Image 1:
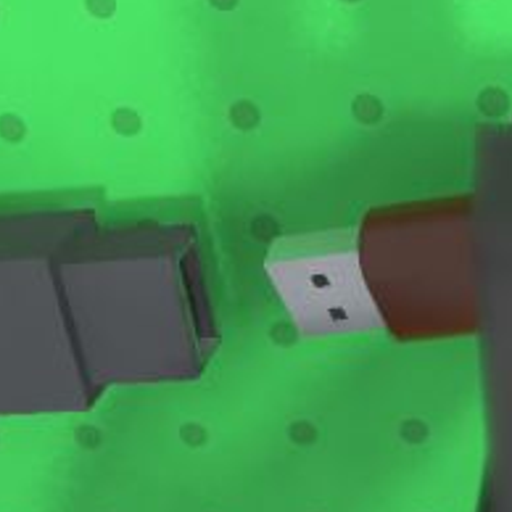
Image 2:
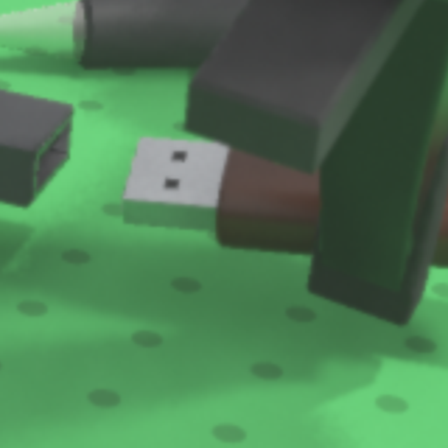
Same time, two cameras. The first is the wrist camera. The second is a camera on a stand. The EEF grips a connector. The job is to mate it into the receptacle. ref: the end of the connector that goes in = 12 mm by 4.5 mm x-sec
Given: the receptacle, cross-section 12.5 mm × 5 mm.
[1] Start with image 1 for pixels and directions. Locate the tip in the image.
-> [287, 288]
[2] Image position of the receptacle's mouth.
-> [197, 300]
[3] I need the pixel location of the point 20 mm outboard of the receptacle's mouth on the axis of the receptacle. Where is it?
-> [367, 289]
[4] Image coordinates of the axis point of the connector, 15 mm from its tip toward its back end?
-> [410, 272]
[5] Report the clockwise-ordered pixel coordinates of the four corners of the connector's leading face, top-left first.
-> [272, 236], [312, 309], [302, 338], [261, 265]
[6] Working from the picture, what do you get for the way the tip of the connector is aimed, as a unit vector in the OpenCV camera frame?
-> [-0.95, 0.16, 0.26]
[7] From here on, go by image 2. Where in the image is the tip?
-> [131, 179]
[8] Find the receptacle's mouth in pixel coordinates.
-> [52, 156]
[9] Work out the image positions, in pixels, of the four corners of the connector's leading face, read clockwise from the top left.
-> [139, 135], [140, 162], [122, 224], [121, 197]
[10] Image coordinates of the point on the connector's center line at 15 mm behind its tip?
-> [250, 190]
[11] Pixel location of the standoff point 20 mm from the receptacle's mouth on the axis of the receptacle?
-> [204, 189]
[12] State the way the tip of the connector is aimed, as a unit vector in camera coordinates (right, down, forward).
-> [-0.95, -0.10, 0.28]
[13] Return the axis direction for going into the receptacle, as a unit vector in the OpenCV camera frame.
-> [-0.92, -0.23, 0.33]
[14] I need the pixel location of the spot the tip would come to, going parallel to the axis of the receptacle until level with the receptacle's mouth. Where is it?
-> [53, 162]
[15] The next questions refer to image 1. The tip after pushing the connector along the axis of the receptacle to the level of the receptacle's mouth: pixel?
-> [200, 294]
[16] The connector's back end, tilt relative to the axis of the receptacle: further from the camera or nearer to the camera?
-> nearer
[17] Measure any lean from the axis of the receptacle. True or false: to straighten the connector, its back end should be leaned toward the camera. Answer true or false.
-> false
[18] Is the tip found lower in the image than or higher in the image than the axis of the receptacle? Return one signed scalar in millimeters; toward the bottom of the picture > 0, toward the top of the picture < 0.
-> -0.7
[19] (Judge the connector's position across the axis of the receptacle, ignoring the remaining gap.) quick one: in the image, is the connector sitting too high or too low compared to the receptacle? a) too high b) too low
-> a
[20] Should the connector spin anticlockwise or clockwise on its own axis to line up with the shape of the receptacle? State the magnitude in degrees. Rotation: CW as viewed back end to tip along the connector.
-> 16.3° clockwise
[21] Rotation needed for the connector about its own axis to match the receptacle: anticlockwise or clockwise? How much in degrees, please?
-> 16.3° clockwise
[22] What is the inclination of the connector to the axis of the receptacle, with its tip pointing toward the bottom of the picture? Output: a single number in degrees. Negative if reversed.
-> 3.1
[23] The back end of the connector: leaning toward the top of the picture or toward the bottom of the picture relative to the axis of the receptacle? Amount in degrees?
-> 3.1° up
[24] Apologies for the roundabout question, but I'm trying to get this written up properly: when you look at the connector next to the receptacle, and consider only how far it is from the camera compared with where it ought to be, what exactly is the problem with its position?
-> It's too far from the camera
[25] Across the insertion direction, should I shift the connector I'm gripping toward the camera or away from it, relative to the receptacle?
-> I should shift it toward the camera.
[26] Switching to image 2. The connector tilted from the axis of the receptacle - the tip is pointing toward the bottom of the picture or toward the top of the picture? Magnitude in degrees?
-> 7.4° down
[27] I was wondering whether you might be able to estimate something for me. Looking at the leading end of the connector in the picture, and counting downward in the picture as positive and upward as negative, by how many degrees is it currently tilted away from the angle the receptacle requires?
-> +7.4°
